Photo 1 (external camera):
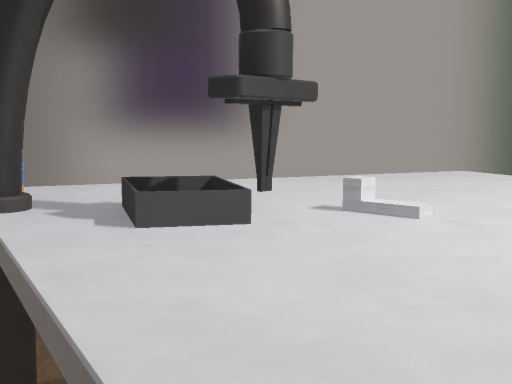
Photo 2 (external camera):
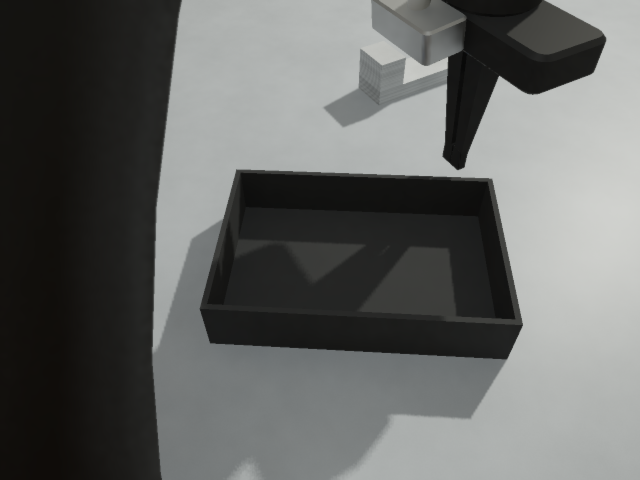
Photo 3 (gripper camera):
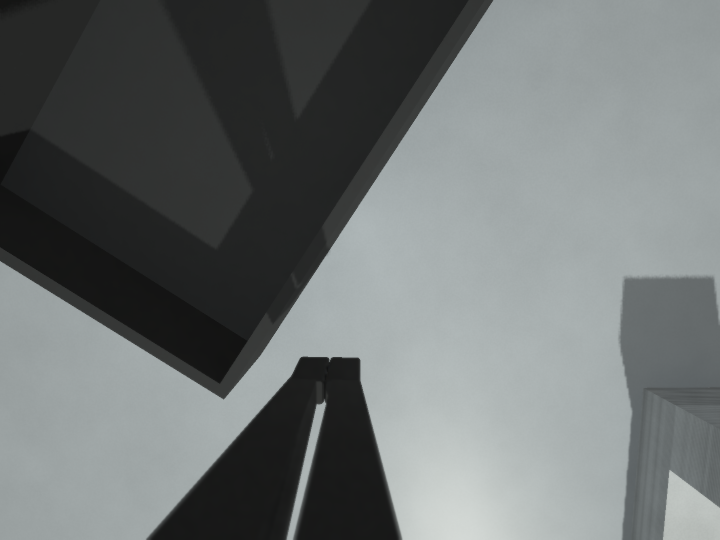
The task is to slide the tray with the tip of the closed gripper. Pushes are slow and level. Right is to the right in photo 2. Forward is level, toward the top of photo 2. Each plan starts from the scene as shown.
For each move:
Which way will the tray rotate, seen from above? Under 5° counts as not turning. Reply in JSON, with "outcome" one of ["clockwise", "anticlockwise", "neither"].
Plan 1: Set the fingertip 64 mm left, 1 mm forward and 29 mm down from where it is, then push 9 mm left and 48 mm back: {"outcome": "neither"}
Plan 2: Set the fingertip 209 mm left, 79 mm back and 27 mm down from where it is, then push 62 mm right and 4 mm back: {"outcome": "neither"}
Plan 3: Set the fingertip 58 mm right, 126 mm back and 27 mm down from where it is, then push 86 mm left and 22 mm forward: {"outcome": "neither"}
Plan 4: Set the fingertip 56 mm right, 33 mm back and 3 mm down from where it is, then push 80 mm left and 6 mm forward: {"outcome": "anticlockwise"}
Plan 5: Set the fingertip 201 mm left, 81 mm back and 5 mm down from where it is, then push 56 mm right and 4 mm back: {"outcome": "neither"}
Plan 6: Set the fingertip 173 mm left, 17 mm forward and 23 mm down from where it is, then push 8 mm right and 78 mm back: {"outcome": "anticlockwise"}
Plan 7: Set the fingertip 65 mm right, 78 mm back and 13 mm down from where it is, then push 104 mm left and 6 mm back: {"outcome": "neither"}
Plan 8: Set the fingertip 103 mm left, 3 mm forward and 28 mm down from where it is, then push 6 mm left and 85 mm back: {"outcome": "anticlockwise"}
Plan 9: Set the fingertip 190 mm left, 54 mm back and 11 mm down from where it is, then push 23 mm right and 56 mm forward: {"outcome": "clockwise"}
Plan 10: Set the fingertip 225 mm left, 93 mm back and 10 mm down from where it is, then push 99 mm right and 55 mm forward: {"outcome": "clockwise"}
